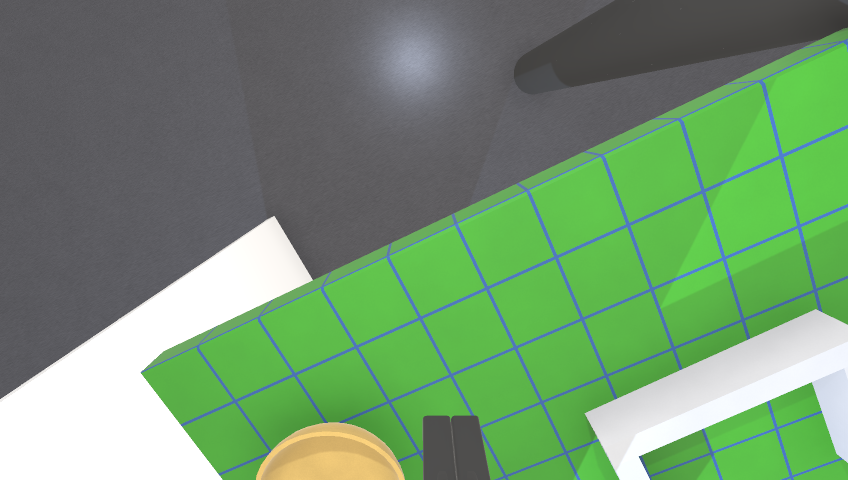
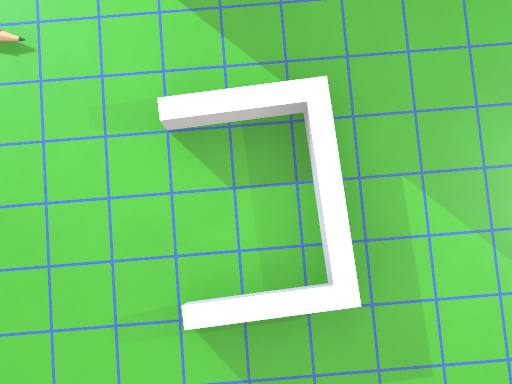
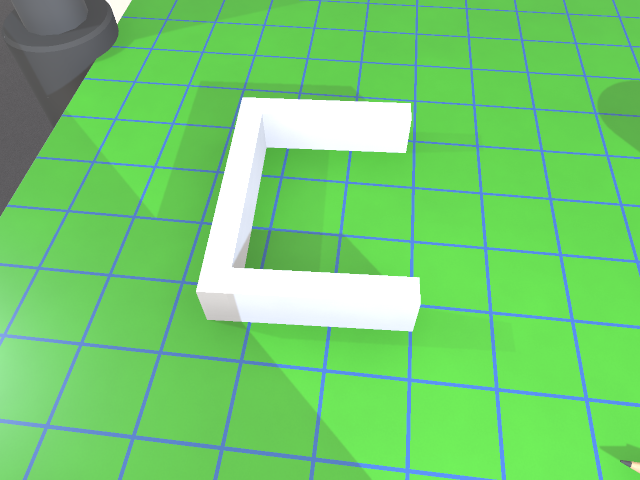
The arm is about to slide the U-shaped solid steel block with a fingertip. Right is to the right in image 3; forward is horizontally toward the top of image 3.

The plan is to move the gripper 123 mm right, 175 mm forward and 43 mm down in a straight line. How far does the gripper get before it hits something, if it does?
All the way
